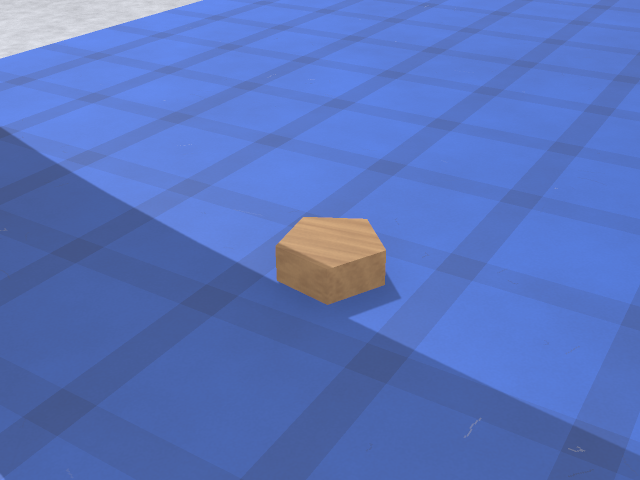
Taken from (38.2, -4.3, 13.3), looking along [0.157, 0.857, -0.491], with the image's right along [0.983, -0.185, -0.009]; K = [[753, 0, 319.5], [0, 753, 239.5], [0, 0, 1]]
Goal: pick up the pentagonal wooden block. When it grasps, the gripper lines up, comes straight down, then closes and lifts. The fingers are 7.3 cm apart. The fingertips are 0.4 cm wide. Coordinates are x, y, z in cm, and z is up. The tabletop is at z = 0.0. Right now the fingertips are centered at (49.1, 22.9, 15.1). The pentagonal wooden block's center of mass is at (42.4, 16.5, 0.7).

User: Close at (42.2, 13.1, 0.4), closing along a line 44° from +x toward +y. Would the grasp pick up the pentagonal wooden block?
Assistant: No.
